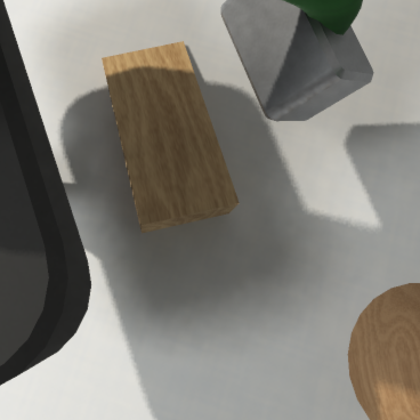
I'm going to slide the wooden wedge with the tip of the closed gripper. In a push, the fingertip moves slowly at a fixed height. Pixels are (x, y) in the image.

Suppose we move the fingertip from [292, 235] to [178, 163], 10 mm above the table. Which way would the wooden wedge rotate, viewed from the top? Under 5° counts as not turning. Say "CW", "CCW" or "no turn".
CW
